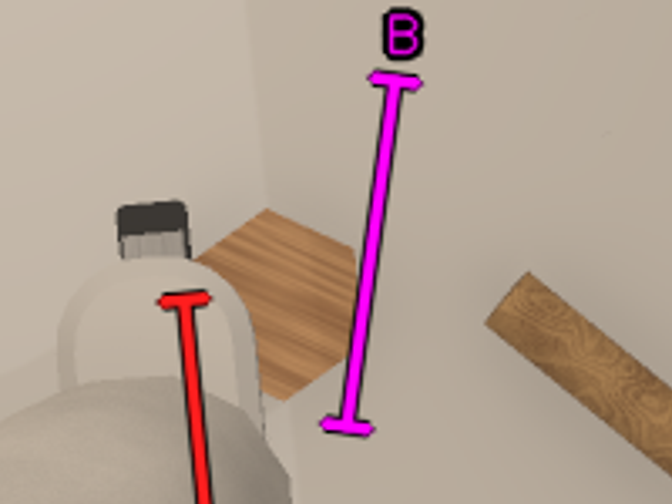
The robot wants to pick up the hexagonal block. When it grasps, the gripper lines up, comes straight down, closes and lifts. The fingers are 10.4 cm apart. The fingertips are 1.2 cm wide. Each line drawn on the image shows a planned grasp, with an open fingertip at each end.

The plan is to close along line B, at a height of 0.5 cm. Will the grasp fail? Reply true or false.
true
